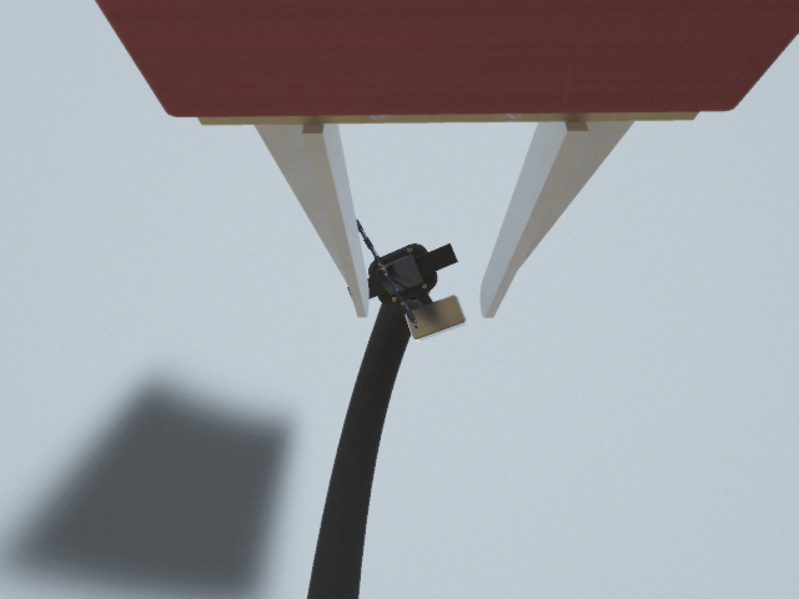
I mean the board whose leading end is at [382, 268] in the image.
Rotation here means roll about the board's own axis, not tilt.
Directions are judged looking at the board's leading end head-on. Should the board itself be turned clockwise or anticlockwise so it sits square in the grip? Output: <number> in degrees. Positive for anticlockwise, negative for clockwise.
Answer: -7
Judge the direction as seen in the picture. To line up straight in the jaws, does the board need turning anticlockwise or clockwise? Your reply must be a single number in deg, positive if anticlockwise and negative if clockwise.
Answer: -7
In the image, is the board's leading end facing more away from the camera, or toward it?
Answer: Toward
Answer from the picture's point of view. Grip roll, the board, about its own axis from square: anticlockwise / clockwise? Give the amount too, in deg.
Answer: 7 degrees anticlockwise
